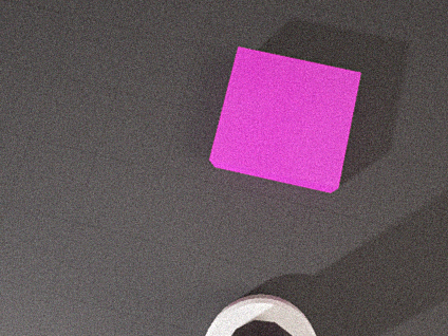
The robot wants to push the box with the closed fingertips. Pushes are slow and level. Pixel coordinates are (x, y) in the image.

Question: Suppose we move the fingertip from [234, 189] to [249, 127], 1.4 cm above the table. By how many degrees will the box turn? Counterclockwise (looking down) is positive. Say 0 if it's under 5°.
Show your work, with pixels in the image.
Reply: In the image, it goes mostly up.
The center of mass is at [285, 121].
The push's line passes left of the center of mass.
Pushing up, left of the center of mass, turns it clockwise.
Answer: -24
